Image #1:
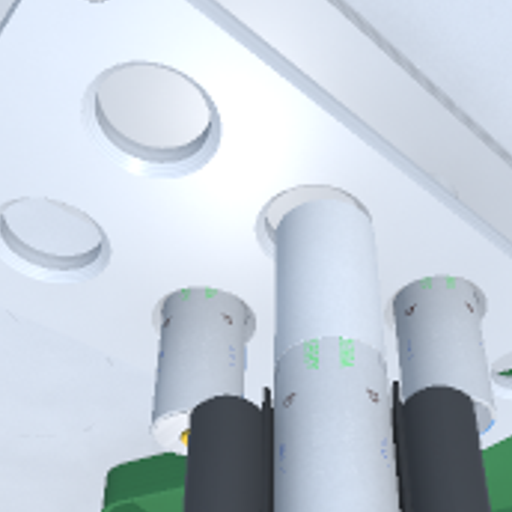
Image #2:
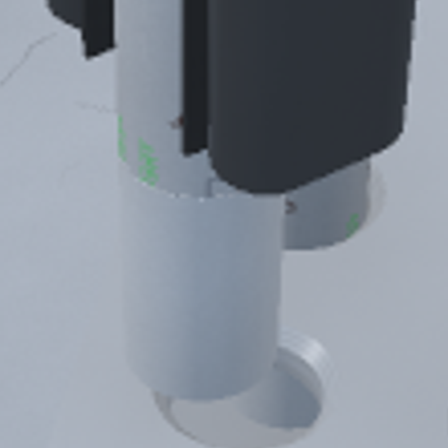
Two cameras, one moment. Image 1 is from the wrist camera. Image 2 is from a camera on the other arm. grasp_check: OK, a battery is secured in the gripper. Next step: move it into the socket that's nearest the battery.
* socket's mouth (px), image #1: (314,231)
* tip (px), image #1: (324,236)
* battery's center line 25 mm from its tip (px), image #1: (329,343)
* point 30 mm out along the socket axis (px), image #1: (318,353)
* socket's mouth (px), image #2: (246,383)
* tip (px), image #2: (200,348)
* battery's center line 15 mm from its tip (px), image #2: (201,253)
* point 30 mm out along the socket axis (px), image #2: (252,191)
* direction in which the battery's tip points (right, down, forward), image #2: [0.03, 0.59, 0.80]
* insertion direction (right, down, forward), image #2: [0.03, 0.59, 0.80]
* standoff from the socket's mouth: 7.0 mm
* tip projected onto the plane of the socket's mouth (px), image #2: (200,390)
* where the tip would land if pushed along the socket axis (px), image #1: (323,209)
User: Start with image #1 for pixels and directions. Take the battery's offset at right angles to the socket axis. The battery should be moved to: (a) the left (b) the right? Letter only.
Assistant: a
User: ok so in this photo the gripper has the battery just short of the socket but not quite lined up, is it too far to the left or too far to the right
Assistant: too far to the right
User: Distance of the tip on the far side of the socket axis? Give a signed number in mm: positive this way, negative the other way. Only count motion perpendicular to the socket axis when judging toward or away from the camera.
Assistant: -5.3
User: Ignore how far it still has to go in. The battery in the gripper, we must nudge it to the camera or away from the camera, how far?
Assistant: Away from the camera, 5.3 mm.
